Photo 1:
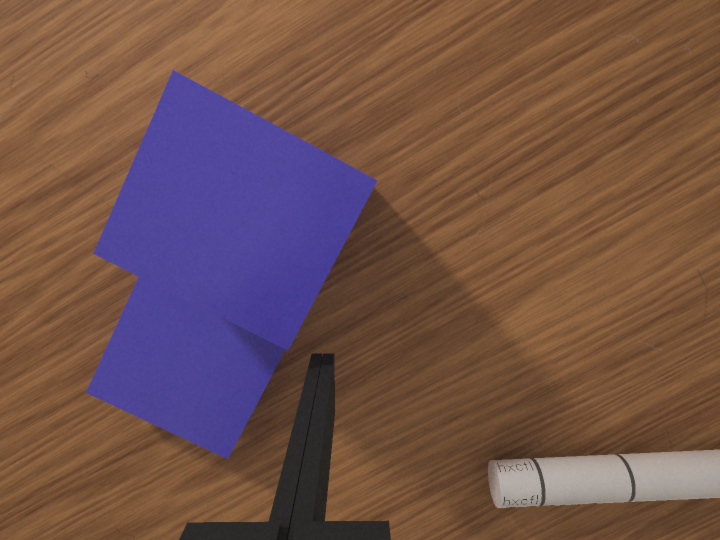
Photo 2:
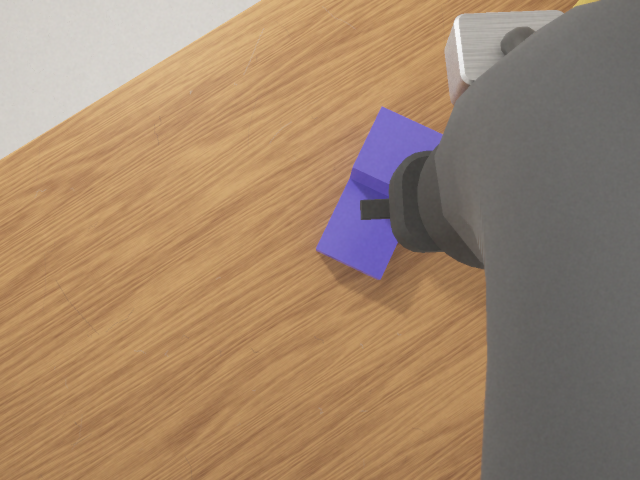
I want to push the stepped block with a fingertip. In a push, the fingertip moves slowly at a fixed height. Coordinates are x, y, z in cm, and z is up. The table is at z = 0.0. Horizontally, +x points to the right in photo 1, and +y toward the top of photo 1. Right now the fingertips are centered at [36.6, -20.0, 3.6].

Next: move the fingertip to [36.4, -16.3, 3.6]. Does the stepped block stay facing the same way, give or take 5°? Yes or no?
No

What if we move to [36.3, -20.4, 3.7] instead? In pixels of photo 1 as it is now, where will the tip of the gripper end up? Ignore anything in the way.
[313, 395]

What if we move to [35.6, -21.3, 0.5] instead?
[302, 380]

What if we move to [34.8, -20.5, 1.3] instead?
[275, 366]
